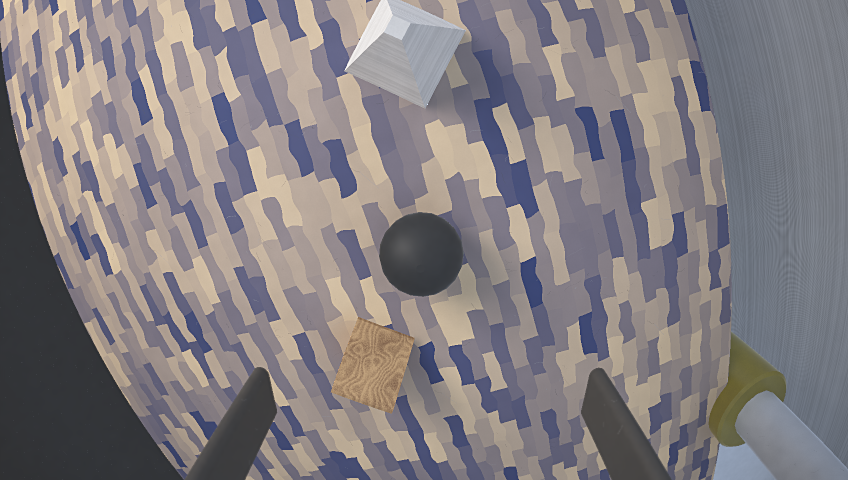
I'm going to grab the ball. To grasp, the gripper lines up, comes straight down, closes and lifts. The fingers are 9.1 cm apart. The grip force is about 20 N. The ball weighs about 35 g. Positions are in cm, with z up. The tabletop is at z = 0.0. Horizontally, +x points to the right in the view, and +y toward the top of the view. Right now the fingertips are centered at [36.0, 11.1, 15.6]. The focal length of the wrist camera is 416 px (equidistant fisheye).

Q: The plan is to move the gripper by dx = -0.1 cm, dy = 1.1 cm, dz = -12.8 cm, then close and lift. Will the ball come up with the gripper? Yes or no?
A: Yes
